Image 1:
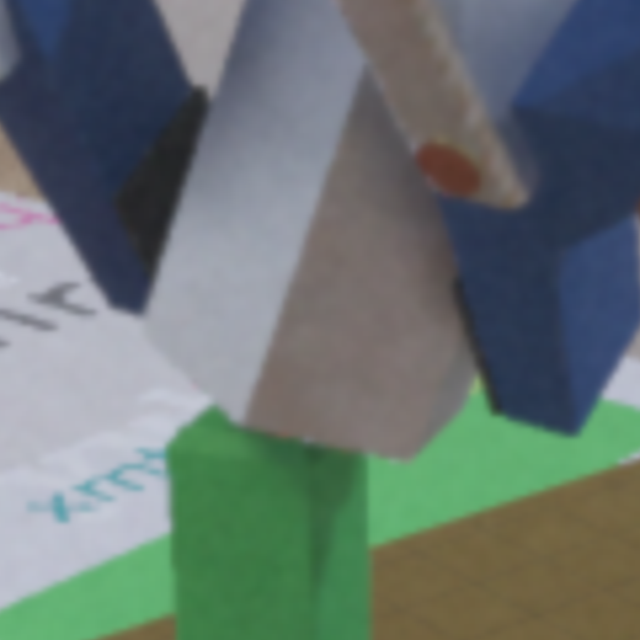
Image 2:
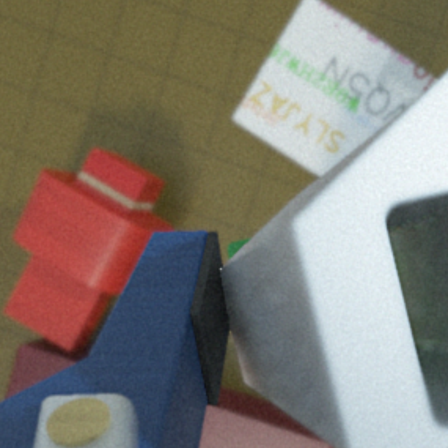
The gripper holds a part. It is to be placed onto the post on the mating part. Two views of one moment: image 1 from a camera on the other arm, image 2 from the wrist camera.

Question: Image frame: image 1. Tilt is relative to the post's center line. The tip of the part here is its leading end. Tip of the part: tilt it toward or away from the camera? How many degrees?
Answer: Toward, 5°
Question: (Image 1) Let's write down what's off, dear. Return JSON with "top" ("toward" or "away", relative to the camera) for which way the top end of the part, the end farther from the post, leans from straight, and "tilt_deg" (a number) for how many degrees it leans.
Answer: {"top": "toward", "tilt_deg": 5}
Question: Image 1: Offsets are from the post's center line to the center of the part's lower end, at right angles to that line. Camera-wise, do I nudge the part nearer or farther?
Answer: farther
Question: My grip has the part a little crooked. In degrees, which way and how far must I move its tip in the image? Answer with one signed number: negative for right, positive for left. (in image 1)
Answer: -19°
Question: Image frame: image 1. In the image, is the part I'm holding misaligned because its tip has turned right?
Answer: No
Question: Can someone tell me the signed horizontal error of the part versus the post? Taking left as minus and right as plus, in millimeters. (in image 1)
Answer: +3.0 mm
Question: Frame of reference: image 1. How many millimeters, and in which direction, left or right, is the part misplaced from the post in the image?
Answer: 3.0 mm, right
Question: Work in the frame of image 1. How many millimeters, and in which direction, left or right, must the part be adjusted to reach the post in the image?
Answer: 3.0 mm, left
